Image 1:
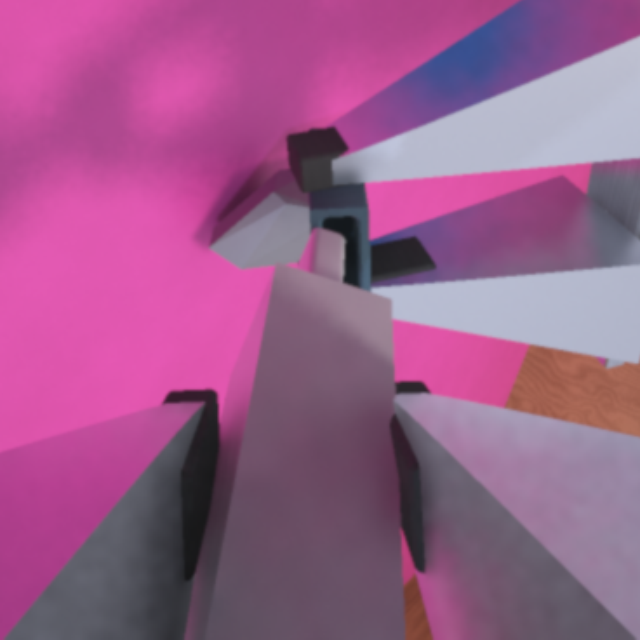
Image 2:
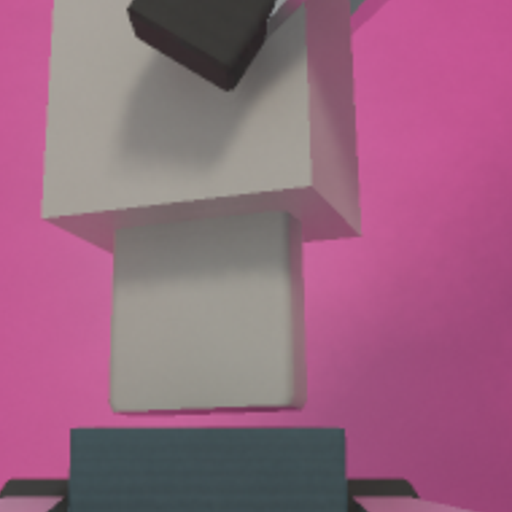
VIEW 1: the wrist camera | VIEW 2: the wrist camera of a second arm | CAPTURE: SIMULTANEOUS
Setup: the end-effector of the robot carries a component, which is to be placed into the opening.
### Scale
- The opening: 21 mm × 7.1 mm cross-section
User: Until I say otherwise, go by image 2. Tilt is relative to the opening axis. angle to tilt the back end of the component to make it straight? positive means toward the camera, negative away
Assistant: +5°
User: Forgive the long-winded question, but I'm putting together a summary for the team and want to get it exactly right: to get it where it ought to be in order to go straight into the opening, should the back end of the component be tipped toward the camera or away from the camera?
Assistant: Toward
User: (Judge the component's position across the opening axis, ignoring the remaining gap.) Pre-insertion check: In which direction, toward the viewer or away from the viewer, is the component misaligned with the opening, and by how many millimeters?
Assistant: Away from the viewer, 6 mm
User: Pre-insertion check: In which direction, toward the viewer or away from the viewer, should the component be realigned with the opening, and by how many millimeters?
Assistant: Toward the viewer, 6 mm
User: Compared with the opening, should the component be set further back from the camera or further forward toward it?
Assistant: Further forward
